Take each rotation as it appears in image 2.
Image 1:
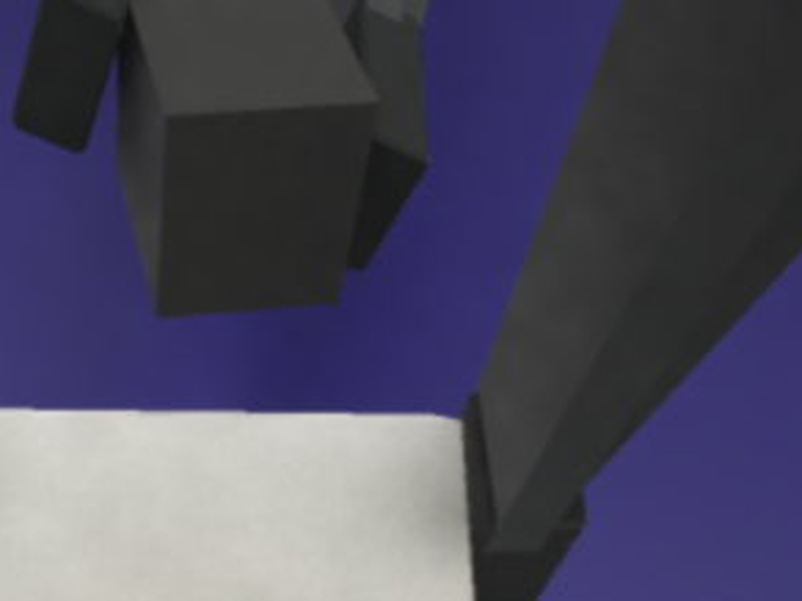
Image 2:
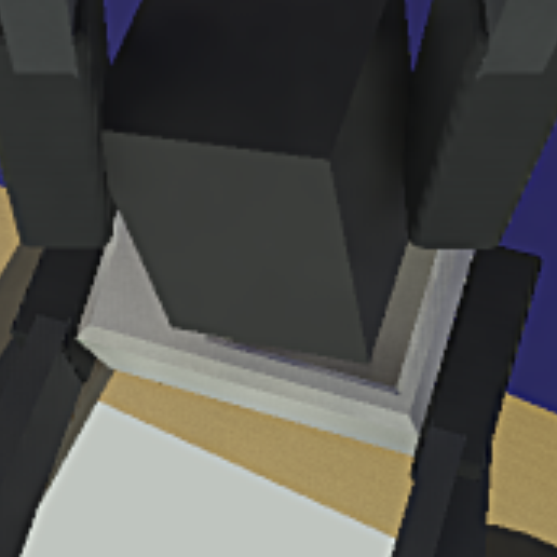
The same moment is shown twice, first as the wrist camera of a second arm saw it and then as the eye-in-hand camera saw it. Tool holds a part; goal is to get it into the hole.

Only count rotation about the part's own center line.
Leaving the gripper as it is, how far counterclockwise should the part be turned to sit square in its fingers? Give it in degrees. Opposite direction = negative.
19

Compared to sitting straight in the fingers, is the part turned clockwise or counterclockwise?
clockwise

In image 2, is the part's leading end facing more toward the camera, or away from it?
away
